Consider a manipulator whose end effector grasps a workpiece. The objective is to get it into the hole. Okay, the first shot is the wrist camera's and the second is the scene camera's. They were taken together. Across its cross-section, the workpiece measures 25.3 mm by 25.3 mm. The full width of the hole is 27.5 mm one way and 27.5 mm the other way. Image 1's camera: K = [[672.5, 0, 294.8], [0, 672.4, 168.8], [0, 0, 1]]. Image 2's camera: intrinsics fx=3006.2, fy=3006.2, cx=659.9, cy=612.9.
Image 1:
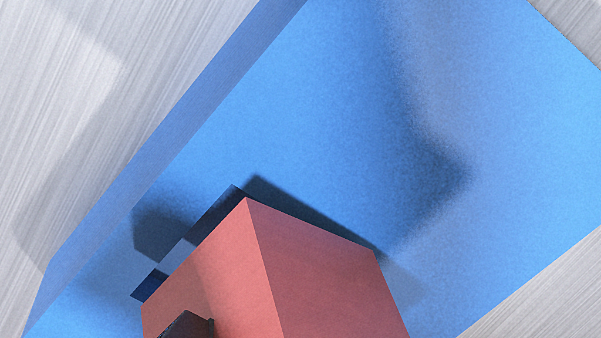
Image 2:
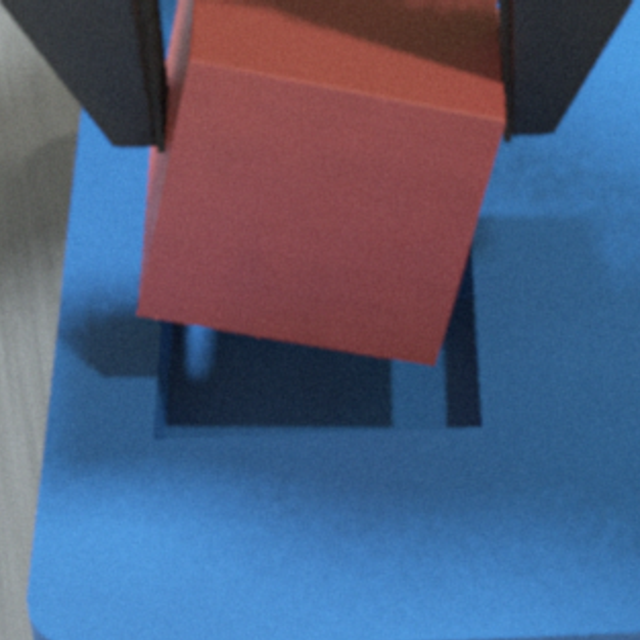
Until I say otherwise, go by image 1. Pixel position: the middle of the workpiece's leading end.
x=258, y=276

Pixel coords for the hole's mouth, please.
x=249, y=282

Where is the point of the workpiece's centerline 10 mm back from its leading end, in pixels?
x=273, y=332

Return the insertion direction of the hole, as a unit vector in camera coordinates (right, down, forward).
[-0.06, -0.55, 0.84]

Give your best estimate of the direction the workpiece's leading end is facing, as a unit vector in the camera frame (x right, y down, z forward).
[-0.24, -0.67, 0.70]

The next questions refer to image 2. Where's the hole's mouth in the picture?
x=318, y=334

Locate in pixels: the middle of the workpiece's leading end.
x=289, y=252

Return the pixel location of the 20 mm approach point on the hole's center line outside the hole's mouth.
x=304, y=140

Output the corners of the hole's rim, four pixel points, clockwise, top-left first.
x=166, y=248, x=471, y=238, x=482, y=427, x=152, y=439

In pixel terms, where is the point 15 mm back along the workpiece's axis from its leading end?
x=323, y=111

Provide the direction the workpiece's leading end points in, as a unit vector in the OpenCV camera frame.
[-0.27, 0.72, 0.64]

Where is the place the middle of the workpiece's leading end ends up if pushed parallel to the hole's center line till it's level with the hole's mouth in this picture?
x=292, y=299

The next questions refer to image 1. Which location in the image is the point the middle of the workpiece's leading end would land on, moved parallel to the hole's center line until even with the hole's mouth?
x=258, y=255

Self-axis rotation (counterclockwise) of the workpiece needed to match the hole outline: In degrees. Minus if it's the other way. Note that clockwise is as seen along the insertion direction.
0

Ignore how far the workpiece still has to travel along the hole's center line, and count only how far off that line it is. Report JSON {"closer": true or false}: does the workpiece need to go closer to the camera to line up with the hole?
{"closer": false}

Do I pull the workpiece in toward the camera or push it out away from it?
Push it out away from the camera, 5.6 mm.

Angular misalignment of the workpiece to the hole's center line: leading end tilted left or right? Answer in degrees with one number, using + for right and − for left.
-11

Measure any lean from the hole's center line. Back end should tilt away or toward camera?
toward

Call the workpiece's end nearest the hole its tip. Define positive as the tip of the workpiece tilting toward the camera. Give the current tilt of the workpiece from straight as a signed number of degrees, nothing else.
10

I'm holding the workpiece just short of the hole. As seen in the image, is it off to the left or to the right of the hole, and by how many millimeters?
To the right, 1.5 mm
